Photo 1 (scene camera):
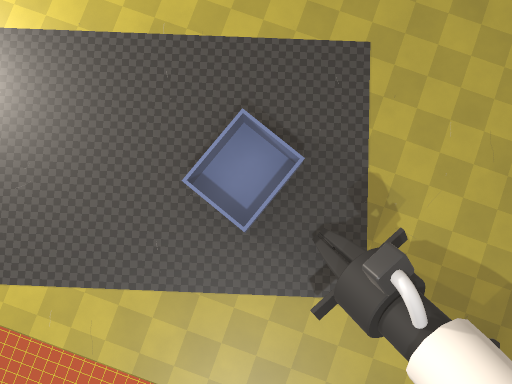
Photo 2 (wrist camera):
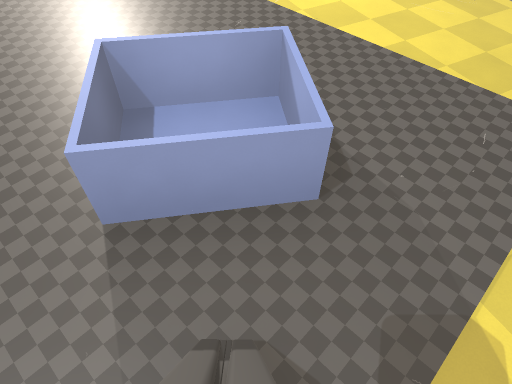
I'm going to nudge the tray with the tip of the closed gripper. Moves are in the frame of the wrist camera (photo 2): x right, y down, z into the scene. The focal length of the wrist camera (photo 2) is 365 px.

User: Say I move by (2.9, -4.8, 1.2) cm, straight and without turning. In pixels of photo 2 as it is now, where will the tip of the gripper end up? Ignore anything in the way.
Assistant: (303, 213)

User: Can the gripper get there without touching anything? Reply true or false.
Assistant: true

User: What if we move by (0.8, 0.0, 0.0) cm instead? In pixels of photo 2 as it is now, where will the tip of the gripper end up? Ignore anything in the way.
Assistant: (249, 349)
